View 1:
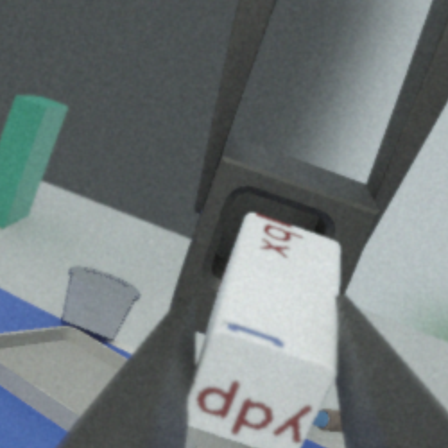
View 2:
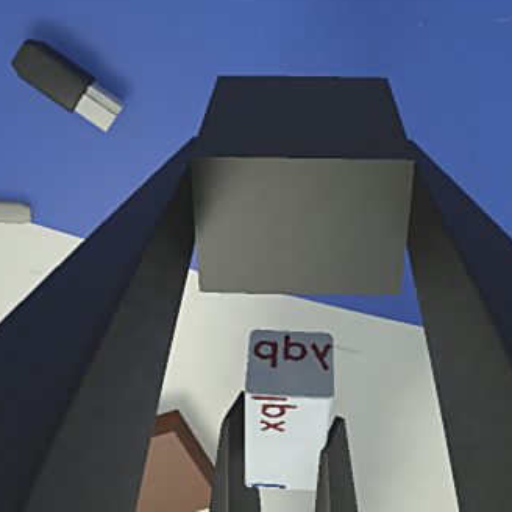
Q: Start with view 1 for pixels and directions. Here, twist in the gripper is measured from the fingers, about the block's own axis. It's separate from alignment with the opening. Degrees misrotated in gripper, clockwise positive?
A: +19°
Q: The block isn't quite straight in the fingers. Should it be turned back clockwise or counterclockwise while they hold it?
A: It should be turned back counterclockwise, 19 degrees.
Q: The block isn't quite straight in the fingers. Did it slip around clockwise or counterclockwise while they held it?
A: It slipped around clockwise, 19 degrees.
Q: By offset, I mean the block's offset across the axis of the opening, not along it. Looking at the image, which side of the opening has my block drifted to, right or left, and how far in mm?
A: Right, 2 mm
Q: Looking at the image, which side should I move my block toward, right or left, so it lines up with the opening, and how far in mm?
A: Left, 2 mm
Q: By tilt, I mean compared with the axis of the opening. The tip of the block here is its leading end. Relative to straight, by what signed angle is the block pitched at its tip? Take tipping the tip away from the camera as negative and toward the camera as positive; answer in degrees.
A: +8°
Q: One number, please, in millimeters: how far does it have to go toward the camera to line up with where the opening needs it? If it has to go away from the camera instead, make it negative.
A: -5 mm
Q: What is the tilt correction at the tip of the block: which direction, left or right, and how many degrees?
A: Left, 6°
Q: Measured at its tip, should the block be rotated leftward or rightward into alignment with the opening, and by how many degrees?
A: Leftward, 6°
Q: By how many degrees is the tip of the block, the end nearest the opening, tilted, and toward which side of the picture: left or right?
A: 6° to the right
